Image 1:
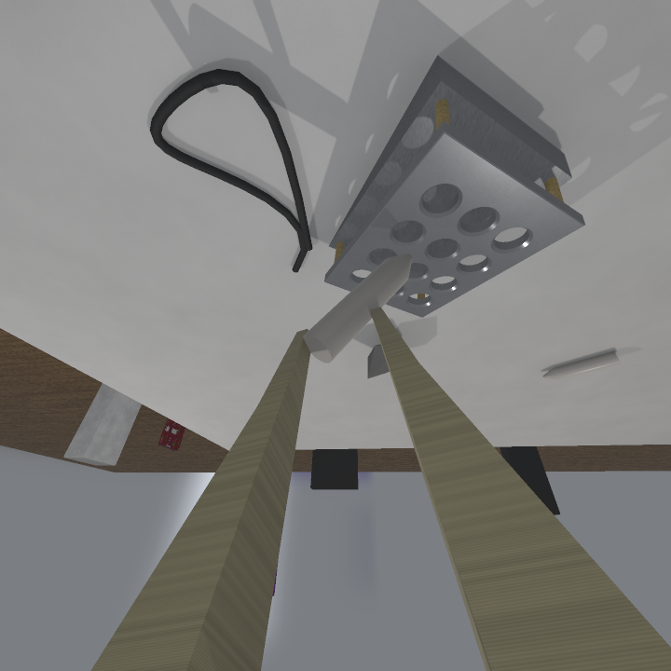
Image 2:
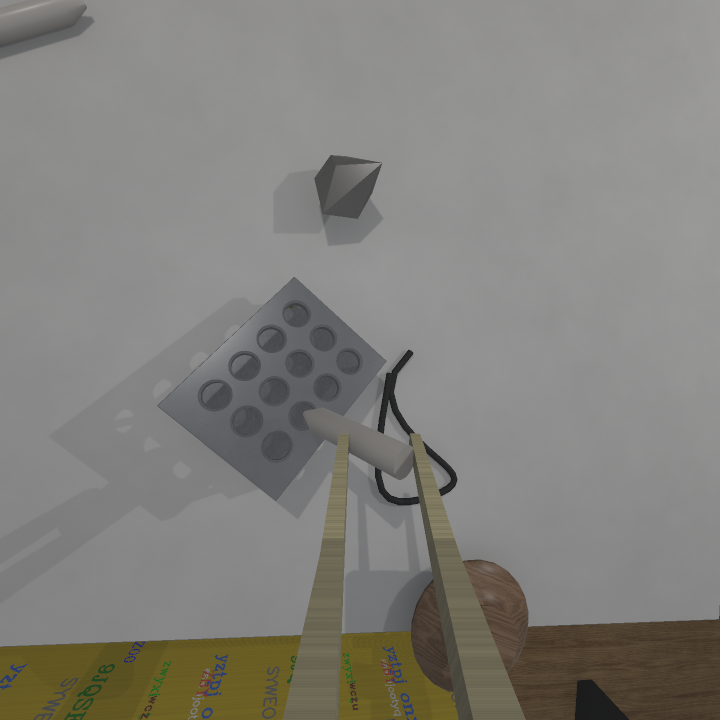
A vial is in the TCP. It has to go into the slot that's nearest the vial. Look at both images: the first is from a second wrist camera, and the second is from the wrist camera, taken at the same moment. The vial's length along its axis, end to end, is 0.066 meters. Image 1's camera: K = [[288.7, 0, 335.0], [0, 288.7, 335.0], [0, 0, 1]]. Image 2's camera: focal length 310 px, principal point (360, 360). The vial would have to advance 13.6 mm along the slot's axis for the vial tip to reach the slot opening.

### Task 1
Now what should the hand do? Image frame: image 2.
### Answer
Swing the vial's back end 28.3° left and 17.3° toward the top of the picture, pivoting on its leading end. Move the vial 0.1 cm right and 0.1 cm toward the bottom of the picture. Then slide it straight in.
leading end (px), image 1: (409, 257)
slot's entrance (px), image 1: (407, 234)
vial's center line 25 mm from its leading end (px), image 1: (379, 286)
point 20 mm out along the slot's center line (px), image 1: (407, 267)
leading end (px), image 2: (305, 413)
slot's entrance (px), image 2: (303, 415)
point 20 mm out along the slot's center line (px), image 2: (308, 415)
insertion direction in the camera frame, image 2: [-0.31, 0.18, 0.93]
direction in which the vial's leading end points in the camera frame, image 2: [-0.71, -0.17, 0.69]
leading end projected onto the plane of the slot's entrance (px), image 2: (302, 414)
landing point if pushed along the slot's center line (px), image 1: (409, 235)
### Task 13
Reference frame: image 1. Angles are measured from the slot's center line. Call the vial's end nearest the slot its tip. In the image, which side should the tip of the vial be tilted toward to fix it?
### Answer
Left
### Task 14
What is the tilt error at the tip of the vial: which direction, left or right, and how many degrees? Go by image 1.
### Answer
Right, 28.8°
